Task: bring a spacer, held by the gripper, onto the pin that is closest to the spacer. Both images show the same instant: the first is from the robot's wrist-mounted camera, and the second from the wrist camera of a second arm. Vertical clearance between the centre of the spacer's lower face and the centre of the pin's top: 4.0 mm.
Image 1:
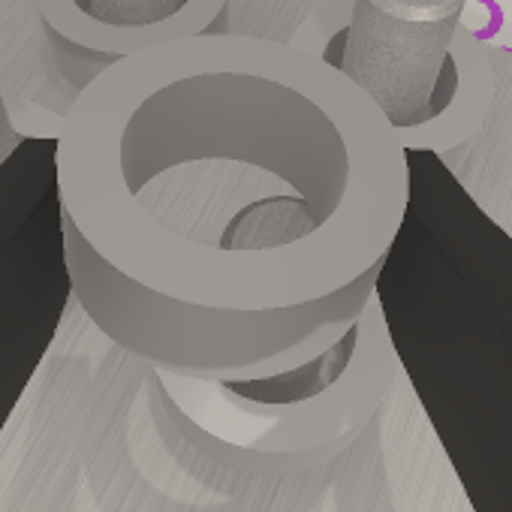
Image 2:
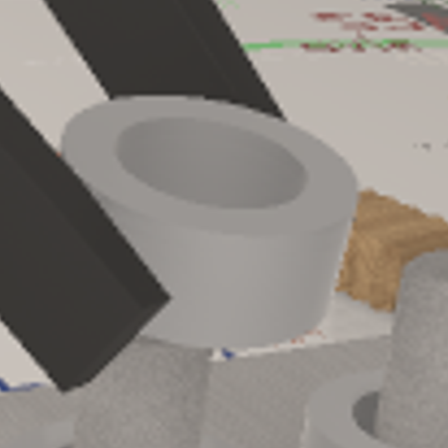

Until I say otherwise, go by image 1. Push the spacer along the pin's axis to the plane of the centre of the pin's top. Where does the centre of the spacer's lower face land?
x=222, y=247
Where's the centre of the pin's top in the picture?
x=286, y=249
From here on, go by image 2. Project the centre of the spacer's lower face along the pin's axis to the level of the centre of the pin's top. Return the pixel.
x=187, y=293
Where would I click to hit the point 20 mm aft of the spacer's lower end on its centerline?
x=210, y=165
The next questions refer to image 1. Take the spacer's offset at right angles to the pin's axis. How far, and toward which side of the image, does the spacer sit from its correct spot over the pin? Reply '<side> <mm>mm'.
left 10.6mm
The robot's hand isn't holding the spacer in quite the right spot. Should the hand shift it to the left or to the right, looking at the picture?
It should shift it to the right.
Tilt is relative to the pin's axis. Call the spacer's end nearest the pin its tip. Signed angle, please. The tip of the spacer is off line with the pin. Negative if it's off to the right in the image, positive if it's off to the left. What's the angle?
4°
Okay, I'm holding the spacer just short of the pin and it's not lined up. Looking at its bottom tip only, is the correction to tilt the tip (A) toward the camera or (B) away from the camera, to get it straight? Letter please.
B
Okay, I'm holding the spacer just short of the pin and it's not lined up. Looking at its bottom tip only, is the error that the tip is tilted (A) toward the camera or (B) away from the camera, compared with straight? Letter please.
A
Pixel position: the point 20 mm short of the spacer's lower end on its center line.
x=235, y=157
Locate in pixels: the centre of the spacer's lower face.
x=222, y=236
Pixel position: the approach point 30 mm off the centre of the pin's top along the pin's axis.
x=302, y=152
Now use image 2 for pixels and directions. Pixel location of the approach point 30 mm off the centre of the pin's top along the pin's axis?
x=169, y=133
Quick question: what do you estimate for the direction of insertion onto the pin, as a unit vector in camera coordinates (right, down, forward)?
[-0.11, 0.86, 0.49]
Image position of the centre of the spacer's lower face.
x=189, y=272
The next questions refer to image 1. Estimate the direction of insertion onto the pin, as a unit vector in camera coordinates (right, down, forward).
[-0.03, 0.54, 0.84]
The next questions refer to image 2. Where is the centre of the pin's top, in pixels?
x=151, y=308
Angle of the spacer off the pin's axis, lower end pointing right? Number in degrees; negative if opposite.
-4
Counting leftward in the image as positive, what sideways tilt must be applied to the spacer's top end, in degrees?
4°
